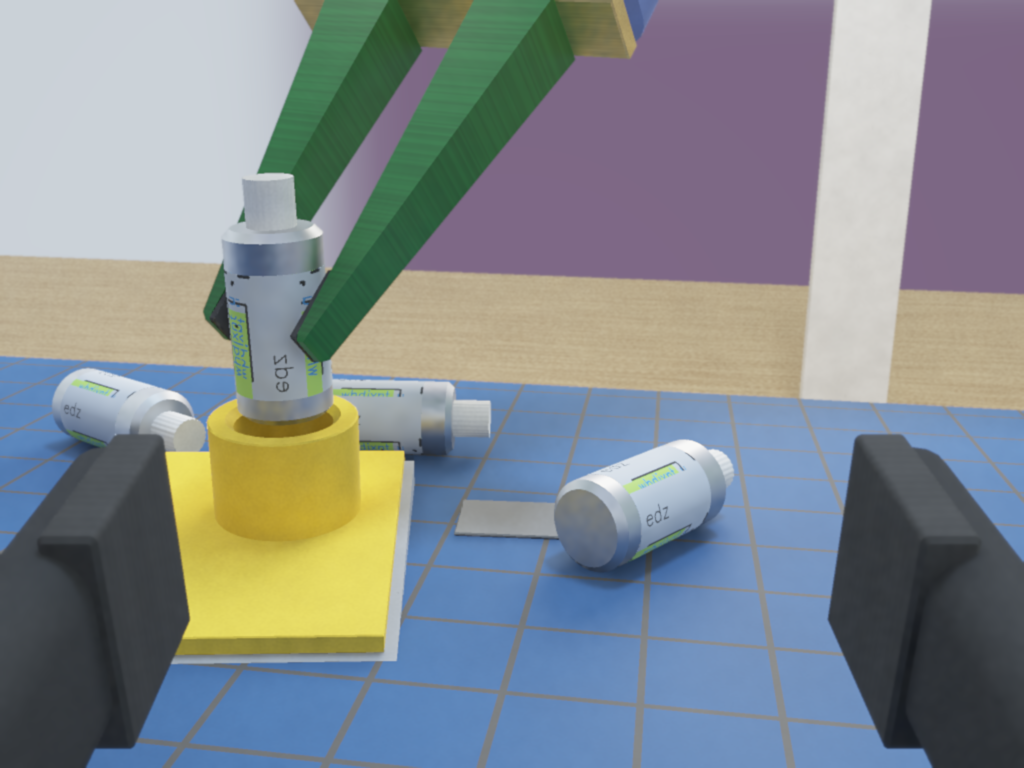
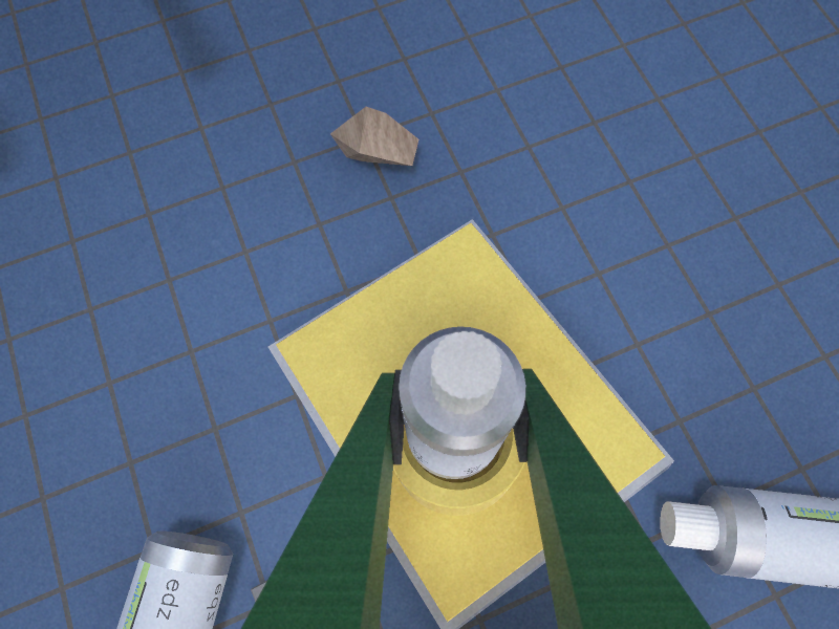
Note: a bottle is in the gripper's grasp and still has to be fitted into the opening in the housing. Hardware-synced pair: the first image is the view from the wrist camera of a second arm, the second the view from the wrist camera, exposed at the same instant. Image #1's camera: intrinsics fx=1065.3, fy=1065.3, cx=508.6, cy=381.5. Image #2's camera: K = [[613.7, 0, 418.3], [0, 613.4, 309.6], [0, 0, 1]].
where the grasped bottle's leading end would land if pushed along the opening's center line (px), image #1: (286, 416)
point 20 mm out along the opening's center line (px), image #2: (457, 415)
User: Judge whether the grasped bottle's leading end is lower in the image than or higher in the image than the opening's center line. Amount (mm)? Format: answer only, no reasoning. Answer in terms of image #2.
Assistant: lower, 0.3 mm
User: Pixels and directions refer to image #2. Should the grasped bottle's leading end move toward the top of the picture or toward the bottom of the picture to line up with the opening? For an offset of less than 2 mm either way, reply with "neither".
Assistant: neither
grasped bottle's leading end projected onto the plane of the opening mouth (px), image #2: (453, 433)
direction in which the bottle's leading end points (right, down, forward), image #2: [0.01, 0.38, 0.93]
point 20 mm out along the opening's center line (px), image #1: (279, 342)
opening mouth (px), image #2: (456, 432)
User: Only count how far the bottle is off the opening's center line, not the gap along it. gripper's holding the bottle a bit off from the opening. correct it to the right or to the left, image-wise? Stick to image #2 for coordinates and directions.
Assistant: to the right
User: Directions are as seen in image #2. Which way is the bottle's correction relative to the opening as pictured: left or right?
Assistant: Right
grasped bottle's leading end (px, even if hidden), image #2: (453, 432)
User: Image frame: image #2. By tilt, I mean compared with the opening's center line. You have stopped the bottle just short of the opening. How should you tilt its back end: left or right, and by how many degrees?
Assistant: Left, 1.9°
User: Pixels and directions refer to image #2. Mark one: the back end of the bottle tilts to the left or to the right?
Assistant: right
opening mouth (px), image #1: (283, 415)
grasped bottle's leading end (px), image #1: (286, 411)
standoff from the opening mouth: 1.4 mm
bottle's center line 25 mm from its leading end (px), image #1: (279, 318)
